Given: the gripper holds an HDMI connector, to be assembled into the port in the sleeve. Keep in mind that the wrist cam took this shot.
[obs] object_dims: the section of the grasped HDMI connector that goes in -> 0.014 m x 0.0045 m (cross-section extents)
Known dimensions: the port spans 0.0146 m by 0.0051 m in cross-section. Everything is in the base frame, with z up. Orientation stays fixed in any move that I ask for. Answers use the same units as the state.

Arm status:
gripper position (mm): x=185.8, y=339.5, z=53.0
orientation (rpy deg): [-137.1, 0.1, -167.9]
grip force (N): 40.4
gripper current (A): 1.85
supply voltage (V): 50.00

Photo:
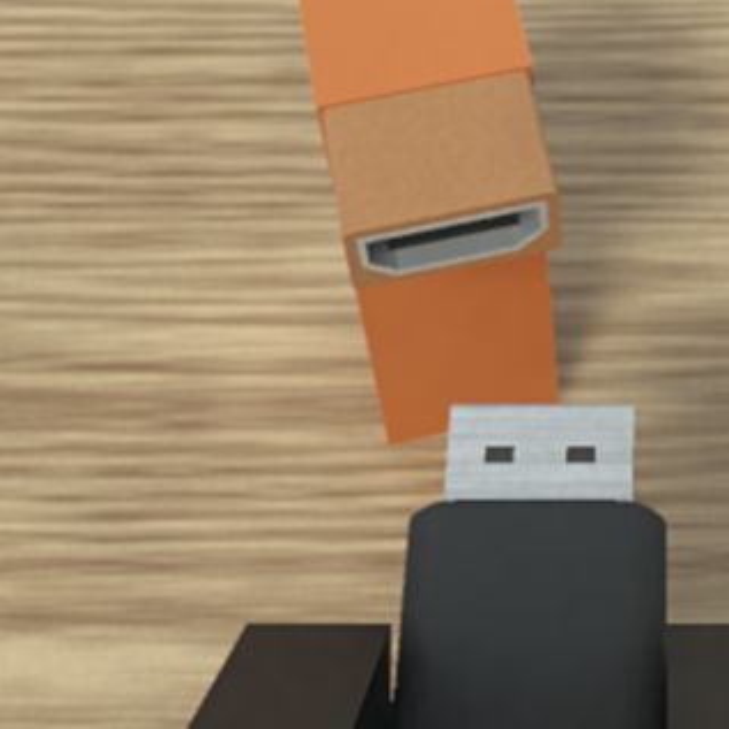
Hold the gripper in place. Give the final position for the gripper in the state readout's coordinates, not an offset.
x=185.8, y=339.5, z=53.0
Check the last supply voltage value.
50.00 V
